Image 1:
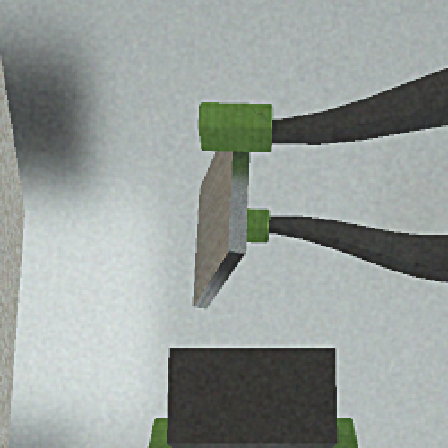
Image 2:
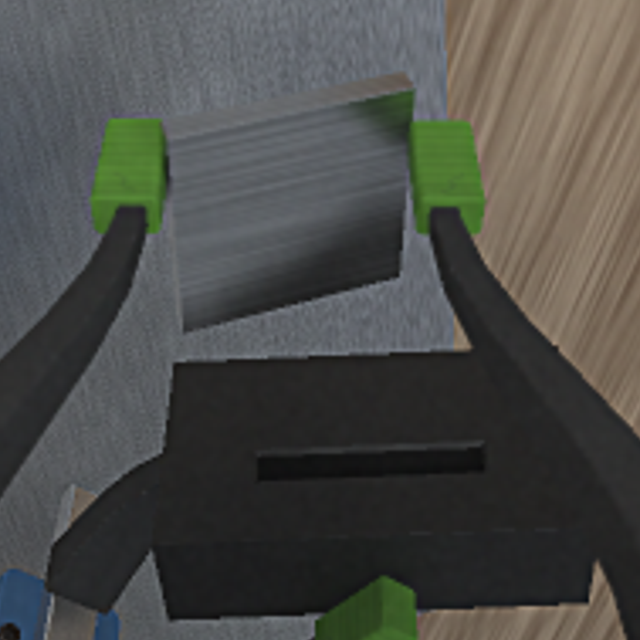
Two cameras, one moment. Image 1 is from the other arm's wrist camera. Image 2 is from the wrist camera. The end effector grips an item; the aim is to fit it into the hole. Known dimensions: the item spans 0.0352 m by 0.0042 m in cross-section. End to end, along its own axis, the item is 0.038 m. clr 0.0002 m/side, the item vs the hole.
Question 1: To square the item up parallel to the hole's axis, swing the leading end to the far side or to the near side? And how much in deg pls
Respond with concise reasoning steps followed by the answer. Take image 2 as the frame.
Leading end at (290, 296)
30 mm back along its center line: (290, 147)
If it were straight, that would be at (277, 143)
The difference has a component of 4.5 px to the near side
At about 4.37 px/mm, that's 4.5 / 4.37 = 1.0 mm
Its back end leans asin(1.0 / 30) = 2° that way, so its leading end points to the far side
So: Near side, 2°
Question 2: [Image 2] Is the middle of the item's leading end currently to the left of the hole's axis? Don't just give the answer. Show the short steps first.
Leading end at (290, 296), hole at (369, 461)
Gap along the axis ≈ 23.0 mm
Pushed straight in, it lands at (298, 394)
Its miss has a component of 66.7 px left
Scale that way ≈ 6.16 px/mm
Offset = 66.7 / 6.16 = 10.8 mm
So: Yes
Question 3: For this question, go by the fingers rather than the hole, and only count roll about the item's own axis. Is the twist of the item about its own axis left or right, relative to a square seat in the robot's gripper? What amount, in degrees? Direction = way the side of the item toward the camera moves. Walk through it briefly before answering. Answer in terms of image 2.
Across its leading end, its midline runs from (179, 324) to (394, 269)
Square in the fingers, that would run from (176, 295) to (403, 296)
So it's rolled about 19° right
So: Right, 19°
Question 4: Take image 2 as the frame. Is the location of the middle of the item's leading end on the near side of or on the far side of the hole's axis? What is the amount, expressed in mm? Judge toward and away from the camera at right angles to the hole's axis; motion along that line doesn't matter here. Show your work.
Image 2: leading end at (290, 296), hole at (369, 461)
Image 1: leading end at (216, 283), hole at (270, 381)
Let g be the gap along the axis, d the offset away from image 2's camera, and s the offset to the right in image 2
s ≈ -10.8 mm
In image 2 it looks 24.8 mm out along the axis: 0.6 g + 0.8 d + 0.04 s = 24.8
In image 1 it looks 25.0 mm out along the axis: 0.98 g + 0.01 d - 0.21 s = 25.0
Solving: g = 23.1 mm, d = 14.3 mm
So: Far side, 14.3 mm
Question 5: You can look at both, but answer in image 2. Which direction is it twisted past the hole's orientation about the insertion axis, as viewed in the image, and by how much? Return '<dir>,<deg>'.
counterclockwise,19
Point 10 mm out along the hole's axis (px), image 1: (270, 344)
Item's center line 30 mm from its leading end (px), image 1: (221, 178)
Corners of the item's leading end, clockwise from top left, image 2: (176, 314), (389, 260), (399, 278), (183, 334)
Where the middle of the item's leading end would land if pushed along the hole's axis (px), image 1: (215, 371)
